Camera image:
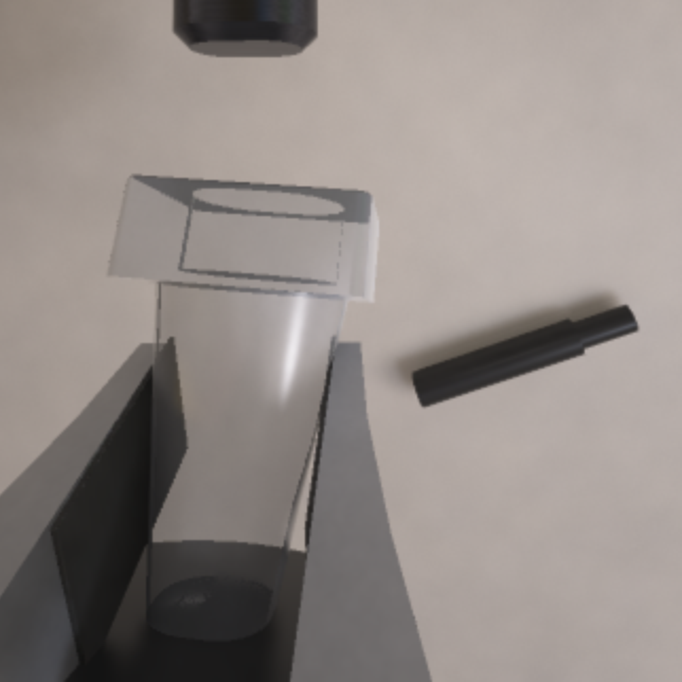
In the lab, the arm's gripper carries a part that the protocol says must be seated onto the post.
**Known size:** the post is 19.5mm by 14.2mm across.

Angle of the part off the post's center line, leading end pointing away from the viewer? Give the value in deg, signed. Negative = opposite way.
13
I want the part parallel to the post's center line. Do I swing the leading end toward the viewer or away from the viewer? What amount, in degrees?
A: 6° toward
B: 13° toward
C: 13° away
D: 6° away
B
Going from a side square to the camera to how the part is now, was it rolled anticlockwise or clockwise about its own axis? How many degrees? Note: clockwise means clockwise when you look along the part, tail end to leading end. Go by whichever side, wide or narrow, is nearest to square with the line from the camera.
15° anticlockwise
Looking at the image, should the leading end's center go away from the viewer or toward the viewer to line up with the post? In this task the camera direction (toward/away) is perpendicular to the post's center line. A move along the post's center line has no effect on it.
away
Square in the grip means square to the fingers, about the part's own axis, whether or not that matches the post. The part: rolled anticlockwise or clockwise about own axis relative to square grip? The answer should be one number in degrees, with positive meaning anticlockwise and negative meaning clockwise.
2
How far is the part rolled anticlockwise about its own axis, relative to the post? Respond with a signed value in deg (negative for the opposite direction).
1
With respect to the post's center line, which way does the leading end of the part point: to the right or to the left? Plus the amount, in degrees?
8° right
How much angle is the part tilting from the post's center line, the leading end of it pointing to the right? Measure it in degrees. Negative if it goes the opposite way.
8
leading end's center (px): (269, 202)
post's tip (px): (246, 49)
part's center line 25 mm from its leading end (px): (241, 408)
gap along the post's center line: 20.9 mm
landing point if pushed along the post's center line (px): (268, 45)
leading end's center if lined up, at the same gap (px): (247, 201)
